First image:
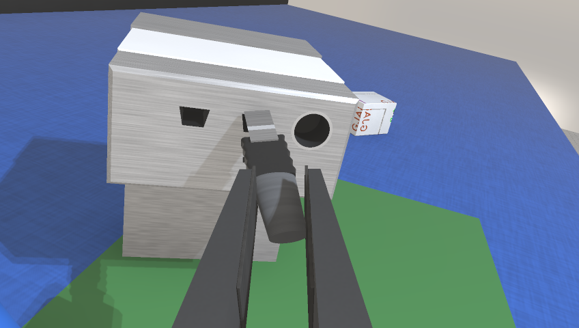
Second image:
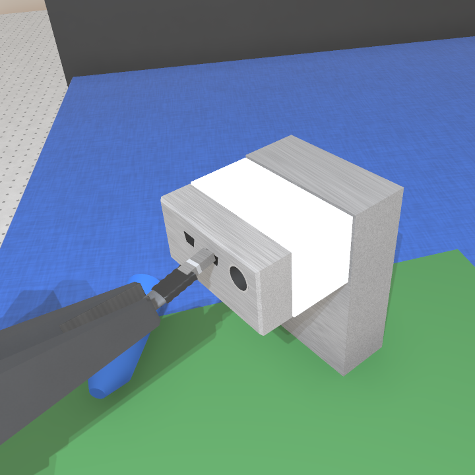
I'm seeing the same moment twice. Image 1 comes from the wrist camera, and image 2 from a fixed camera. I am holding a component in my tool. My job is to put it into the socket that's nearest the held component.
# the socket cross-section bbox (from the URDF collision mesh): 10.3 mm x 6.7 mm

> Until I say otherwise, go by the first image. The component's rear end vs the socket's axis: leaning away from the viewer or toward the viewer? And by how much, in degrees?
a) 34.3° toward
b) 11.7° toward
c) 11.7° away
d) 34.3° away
c
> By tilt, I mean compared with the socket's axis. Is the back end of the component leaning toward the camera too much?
No
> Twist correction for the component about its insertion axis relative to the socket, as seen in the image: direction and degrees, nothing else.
clockwise 10.7°
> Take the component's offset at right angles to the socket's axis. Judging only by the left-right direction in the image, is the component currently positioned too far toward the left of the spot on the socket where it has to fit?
No
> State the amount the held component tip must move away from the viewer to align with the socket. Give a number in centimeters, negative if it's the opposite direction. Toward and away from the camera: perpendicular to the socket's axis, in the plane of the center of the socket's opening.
0.28
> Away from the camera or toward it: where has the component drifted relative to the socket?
Toward it
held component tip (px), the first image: [256, 117]
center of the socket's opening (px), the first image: [255, 124]
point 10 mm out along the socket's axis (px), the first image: [258, 135]
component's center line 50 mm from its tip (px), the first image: [284, 219]
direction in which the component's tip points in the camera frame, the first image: [-0.21, -0.62, 0.75]
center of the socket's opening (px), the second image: [212, 258]
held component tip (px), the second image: [210, 254]
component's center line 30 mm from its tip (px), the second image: [165, 291]
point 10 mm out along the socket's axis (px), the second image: [196, 266]
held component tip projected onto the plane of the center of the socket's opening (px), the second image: [211, 253]
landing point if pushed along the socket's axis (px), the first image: [256, 116]
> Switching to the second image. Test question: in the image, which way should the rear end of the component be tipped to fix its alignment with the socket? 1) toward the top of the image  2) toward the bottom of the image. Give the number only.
1
